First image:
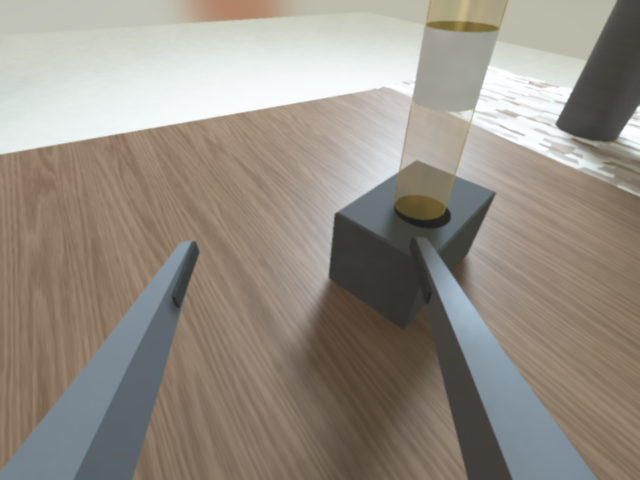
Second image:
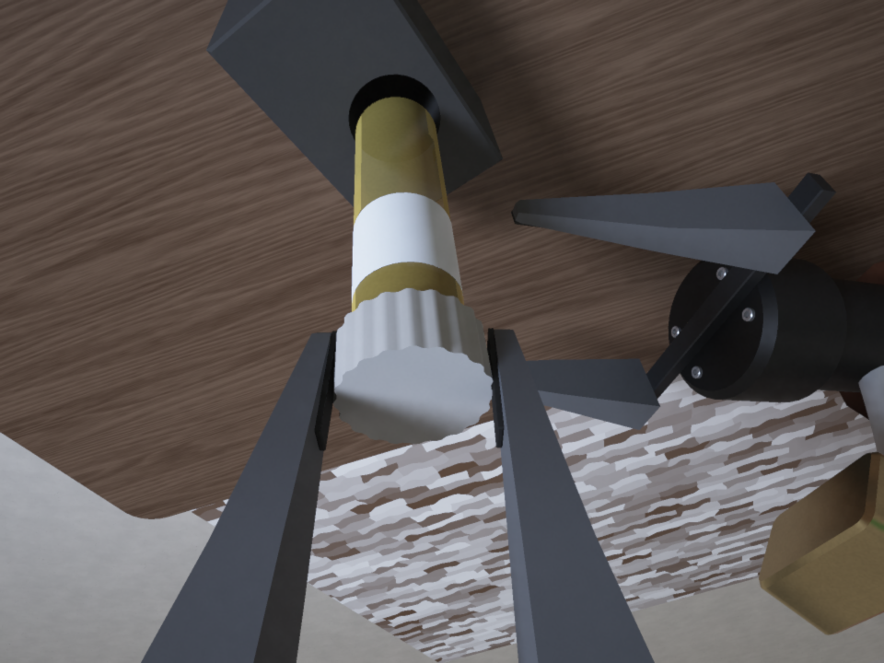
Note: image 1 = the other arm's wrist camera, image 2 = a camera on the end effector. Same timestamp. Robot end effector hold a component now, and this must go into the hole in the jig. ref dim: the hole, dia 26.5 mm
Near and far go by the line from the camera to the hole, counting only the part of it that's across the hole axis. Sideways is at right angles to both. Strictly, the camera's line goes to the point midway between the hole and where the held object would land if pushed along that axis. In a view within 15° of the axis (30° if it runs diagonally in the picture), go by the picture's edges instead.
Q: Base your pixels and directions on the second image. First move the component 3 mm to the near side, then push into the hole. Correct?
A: Yes. It's already straight, so go ahead.
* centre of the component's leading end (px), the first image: (418, 206)
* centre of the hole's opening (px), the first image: (422, 210)
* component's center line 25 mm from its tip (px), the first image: (430, 156)
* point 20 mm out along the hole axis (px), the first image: (433, 172)
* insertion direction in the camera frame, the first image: [-0.05, 0.75, 0.66]
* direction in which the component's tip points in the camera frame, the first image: [-0.01, 0.76, 0.65]
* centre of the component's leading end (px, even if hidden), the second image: (396, 134)
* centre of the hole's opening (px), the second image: (394, 120)
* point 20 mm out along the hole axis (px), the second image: (399, 154)
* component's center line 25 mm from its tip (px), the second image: (399, 182)
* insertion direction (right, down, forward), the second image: [-0.12, -0.70, 0.71]
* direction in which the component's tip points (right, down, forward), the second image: [-0.09, -0.72, 0.68]
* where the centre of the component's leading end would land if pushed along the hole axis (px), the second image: (395, 129)
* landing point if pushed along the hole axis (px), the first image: (416, 211)
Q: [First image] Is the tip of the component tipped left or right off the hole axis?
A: right
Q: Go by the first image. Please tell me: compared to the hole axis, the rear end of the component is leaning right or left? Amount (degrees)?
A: 3° left
